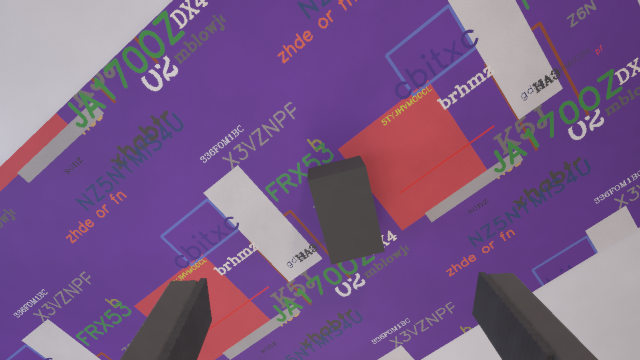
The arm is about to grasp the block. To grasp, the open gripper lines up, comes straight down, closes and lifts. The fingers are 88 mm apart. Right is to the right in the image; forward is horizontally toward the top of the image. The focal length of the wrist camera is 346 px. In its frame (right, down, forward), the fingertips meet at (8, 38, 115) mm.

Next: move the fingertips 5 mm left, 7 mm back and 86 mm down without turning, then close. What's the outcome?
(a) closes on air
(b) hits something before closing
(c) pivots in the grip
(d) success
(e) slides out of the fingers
d

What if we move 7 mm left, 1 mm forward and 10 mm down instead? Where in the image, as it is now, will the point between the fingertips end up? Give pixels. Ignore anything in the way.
(322, 275)

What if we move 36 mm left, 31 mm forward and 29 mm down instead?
(244, 181)

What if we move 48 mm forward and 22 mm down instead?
(340, 140)

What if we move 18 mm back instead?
(342, 338)

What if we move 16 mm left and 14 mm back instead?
(297, 330)

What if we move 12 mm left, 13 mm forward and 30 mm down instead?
(307, 222)

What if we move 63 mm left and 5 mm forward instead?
(149, 287)

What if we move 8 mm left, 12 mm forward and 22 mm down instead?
(318, 232)
